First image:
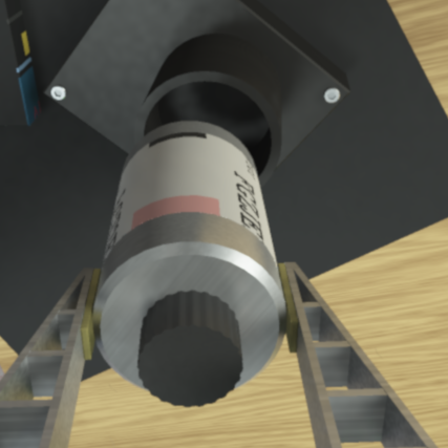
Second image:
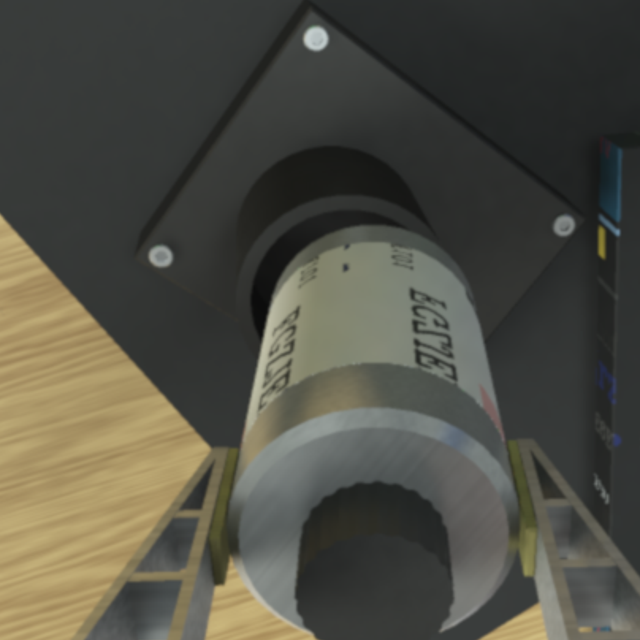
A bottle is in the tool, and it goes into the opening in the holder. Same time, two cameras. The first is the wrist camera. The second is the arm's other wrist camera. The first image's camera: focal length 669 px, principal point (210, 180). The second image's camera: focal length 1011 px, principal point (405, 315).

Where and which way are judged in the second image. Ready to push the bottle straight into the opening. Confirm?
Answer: No. Tilt the bottle's tail end 7 degrees to the right, pivoting on its leading end. Move the bottle 5 mm to the left and 4 mm away from the viewer. Then push it straight in.
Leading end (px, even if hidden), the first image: (189, 181)
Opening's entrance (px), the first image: (207, 142)
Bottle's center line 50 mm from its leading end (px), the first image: (189, 265)
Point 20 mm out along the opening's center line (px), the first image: (201, 168)
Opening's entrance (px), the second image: (346, 301)
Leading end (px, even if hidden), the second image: (373, 317)
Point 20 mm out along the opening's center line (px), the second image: (356, 335)
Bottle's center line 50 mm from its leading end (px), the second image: (373, 444)
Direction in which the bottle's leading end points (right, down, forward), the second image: [-0.03, -0.43, 0.90]
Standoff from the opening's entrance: 21 mm
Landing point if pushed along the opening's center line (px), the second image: (362, 282)
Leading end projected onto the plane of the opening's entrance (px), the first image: (196, 153)

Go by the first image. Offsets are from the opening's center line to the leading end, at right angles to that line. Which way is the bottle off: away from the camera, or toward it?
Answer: away

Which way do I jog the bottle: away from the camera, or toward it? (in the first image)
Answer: toward
